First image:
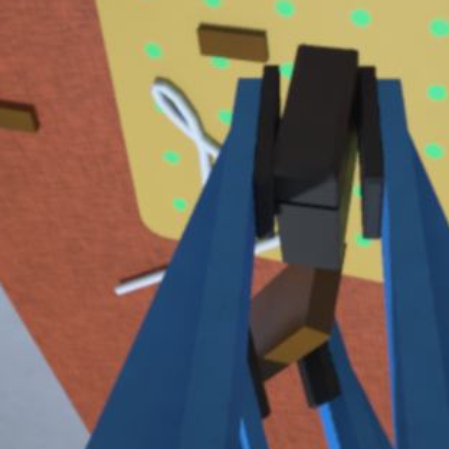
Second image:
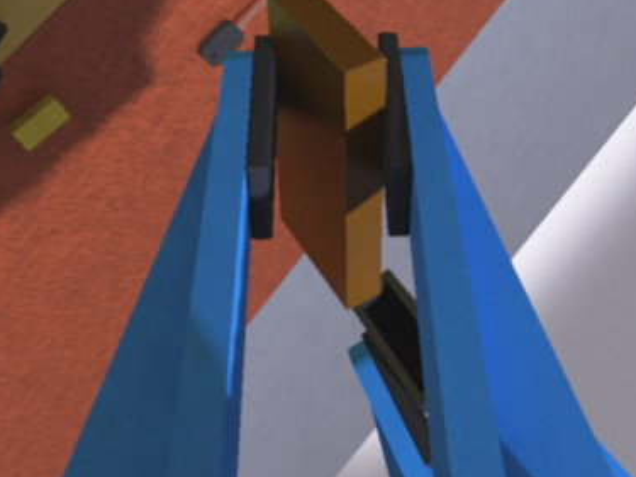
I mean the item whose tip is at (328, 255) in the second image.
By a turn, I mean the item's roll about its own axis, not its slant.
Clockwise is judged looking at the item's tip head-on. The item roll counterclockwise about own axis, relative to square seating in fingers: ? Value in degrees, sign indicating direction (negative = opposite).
-30

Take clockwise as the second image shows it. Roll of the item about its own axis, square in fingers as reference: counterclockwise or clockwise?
counterclockwise

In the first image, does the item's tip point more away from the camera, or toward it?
toward
